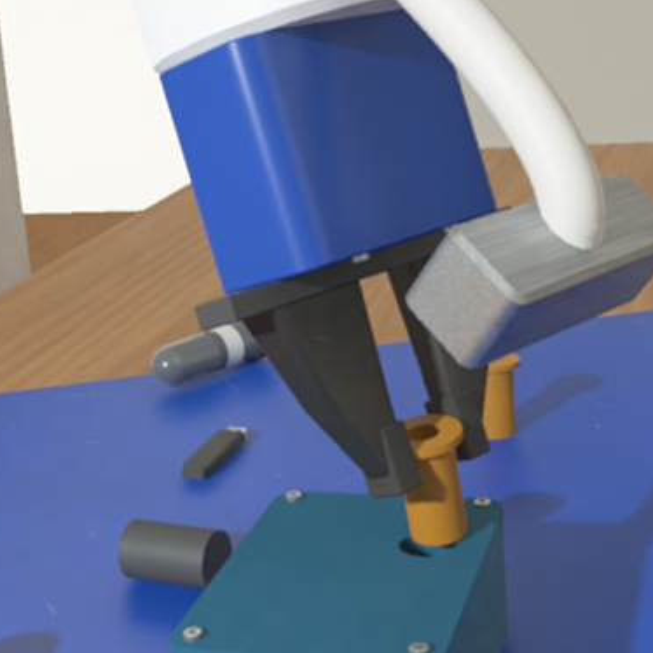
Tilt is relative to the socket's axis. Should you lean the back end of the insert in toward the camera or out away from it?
away
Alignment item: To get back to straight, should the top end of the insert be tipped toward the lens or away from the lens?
The top end should be tipped 7° away from the lens.
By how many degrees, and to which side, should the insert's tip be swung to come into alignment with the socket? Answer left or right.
5 degrees, left
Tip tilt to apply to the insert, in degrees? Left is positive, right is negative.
+5°
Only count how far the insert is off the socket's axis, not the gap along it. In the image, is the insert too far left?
No
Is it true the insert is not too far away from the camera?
No
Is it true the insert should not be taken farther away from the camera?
Yes
